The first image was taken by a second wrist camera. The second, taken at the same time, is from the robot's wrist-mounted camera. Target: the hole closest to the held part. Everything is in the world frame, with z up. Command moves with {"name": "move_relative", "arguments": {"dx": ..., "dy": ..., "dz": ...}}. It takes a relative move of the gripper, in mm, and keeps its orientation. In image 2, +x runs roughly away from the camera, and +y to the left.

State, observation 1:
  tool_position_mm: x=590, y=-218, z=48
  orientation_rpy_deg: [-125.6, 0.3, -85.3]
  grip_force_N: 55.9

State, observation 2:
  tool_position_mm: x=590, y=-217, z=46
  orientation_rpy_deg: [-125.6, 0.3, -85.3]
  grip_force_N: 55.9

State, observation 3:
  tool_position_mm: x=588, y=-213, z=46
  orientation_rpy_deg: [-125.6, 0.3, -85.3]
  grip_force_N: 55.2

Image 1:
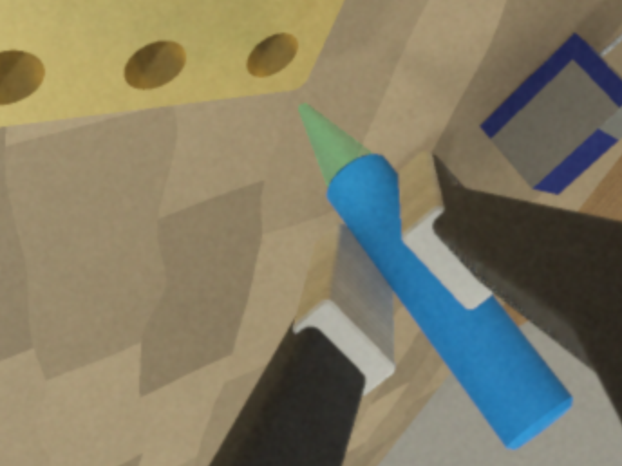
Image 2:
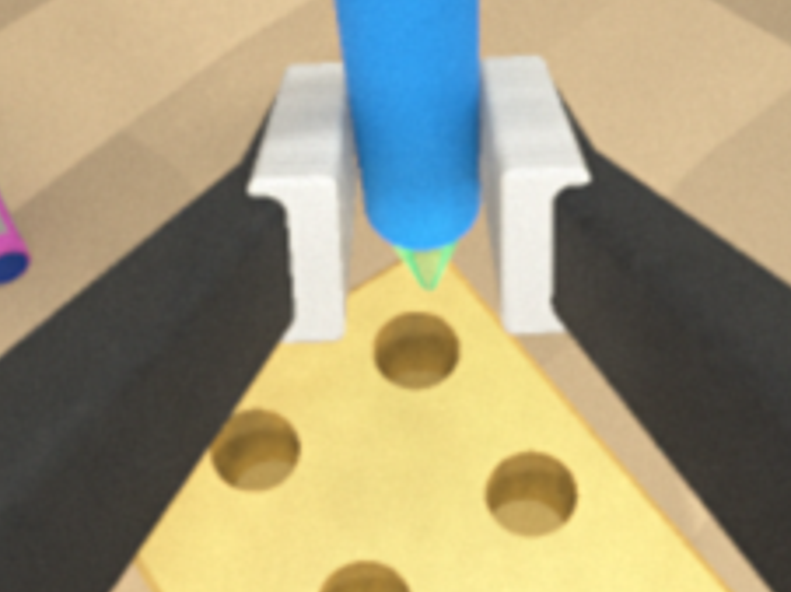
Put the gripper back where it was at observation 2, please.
{"name": "move_relative", "arguments": {"dx": 2, "dy": -4, "dz": 0}}

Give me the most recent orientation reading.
[-125.6, 0.3, -85.3]
